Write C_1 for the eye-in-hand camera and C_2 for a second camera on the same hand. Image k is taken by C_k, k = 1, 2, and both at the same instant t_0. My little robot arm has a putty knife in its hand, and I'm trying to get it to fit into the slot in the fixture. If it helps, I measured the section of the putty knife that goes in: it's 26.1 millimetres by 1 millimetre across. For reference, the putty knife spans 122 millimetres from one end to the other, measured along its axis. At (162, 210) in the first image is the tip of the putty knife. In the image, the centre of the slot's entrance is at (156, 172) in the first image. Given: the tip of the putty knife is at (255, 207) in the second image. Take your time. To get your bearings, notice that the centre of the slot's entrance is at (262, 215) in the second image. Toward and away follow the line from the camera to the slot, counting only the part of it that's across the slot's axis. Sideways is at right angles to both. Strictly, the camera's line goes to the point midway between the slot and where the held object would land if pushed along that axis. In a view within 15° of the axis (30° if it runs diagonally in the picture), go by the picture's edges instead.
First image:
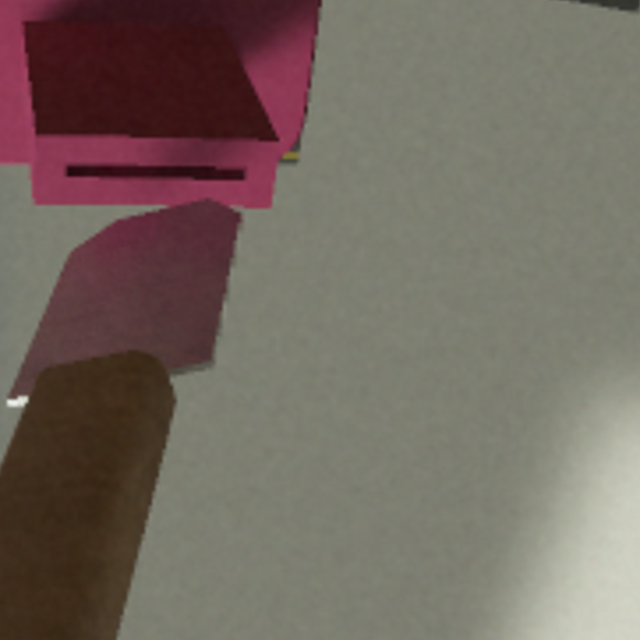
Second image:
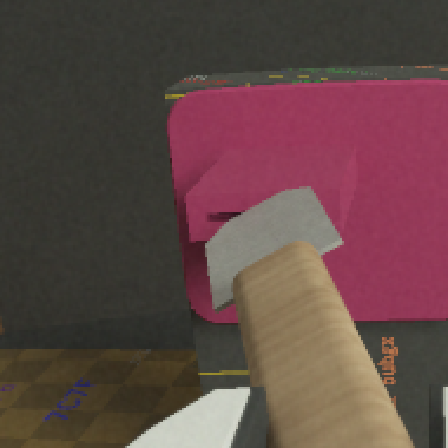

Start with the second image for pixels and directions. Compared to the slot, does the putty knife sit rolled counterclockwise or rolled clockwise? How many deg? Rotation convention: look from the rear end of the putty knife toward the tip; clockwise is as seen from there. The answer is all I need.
24° counterclockwise

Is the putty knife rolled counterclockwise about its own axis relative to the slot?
Yes

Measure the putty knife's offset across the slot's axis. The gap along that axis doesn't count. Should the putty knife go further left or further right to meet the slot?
right

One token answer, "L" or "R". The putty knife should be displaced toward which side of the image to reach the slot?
R

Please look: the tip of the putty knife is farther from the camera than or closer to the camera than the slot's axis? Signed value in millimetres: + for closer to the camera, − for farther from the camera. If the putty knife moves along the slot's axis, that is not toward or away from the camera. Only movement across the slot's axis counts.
2.7

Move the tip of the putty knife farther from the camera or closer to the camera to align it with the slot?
Farther

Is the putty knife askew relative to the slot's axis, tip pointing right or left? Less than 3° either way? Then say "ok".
Left

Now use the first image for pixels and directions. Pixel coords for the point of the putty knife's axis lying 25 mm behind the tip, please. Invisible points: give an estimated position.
(135, 296)

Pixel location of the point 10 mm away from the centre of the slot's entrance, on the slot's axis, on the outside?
(165, 203)

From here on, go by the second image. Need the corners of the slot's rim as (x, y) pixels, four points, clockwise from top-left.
(205, 213), (320, 208), (320, 217), (206, 222)

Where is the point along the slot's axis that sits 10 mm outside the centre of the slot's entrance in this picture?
(254, 228)

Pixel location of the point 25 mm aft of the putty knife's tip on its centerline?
(266, 240)

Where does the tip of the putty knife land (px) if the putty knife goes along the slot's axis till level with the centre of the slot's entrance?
(259, 200)

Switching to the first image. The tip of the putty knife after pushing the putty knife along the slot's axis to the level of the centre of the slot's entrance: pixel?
(158, 193)
